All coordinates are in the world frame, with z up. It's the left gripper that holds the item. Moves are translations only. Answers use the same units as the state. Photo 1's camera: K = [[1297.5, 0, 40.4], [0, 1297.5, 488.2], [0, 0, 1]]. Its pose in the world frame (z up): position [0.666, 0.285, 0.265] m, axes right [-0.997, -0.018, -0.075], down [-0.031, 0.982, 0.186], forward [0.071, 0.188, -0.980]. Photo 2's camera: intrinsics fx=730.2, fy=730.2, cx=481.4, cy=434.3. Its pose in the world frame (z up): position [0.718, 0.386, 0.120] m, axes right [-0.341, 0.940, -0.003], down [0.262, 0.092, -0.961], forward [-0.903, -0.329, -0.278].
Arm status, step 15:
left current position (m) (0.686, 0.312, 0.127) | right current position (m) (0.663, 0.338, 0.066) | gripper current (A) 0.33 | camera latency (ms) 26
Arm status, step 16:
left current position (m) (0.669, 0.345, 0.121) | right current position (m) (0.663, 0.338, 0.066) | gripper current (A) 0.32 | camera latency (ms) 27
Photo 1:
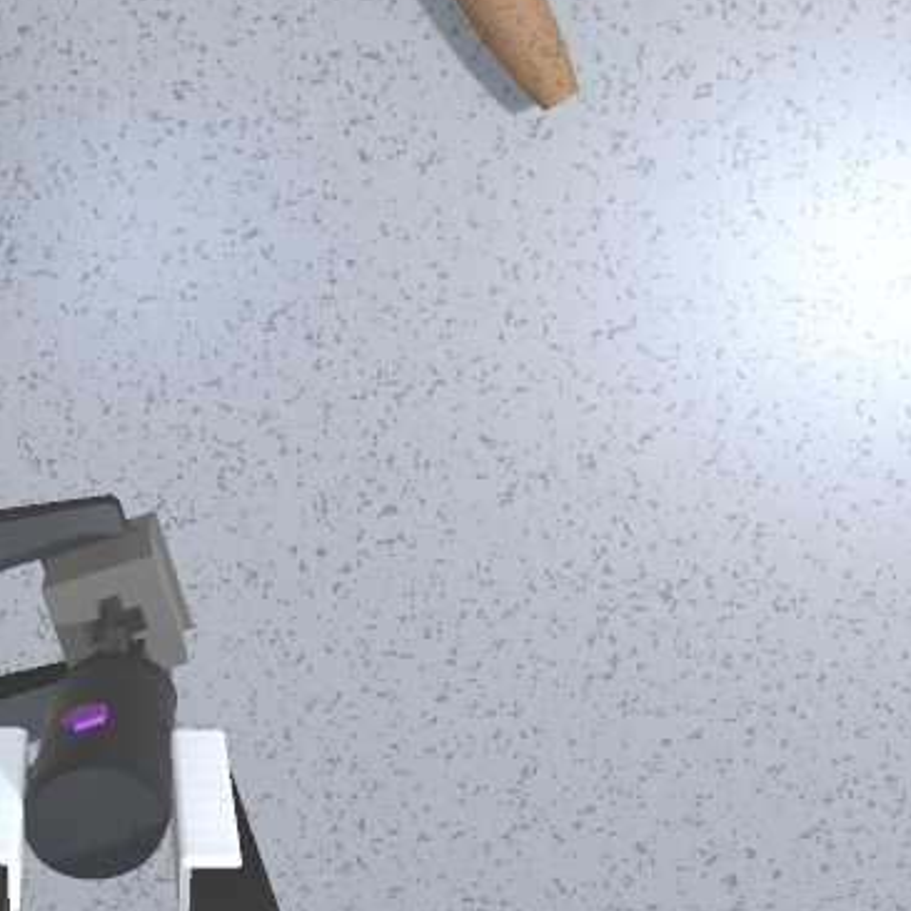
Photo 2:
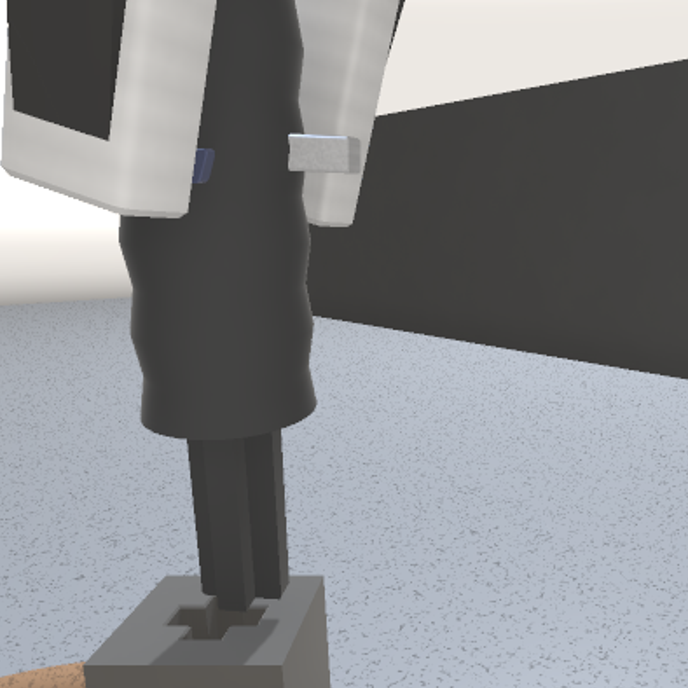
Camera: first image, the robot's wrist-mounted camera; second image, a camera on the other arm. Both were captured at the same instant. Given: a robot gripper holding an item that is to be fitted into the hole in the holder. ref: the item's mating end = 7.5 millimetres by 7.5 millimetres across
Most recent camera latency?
27 ms
